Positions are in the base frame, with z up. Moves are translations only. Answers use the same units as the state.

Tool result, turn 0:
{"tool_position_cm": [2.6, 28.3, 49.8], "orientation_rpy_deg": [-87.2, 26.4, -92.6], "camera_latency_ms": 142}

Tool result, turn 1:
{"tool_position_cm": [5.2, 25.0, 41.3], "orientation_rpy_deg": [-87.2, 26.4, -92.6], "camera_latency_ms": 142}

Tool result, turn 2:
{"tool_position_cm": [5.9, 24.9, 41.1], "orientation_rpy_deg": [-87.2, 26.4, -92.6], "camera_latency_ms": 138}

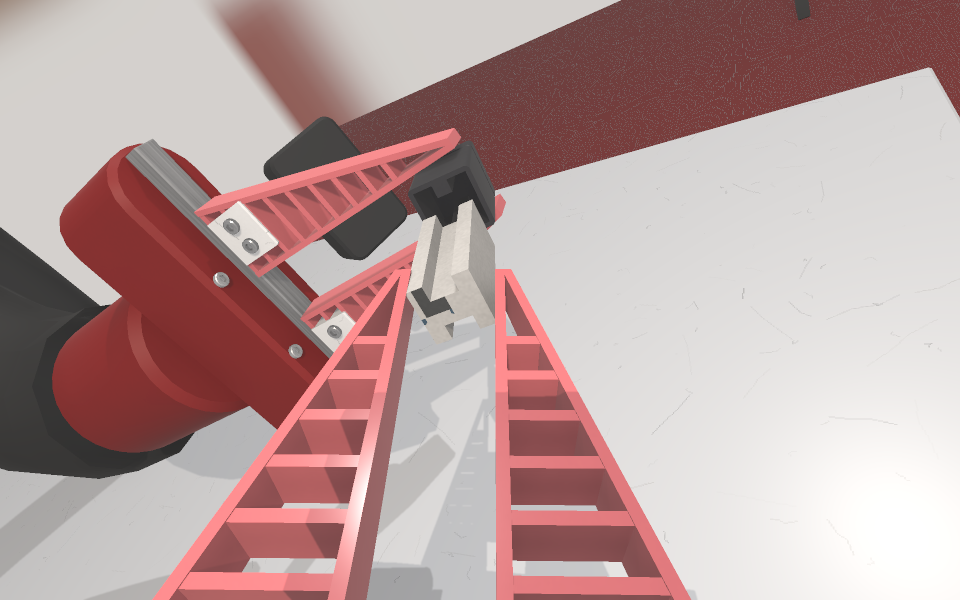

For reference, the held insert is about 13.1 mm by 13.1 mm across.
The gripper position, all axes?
[5.9, 24.9, 41.1]
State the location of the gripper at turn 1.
[5.2, 25.0, 41.3]
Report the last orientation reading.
[-87.2, 26.4, -92.6]
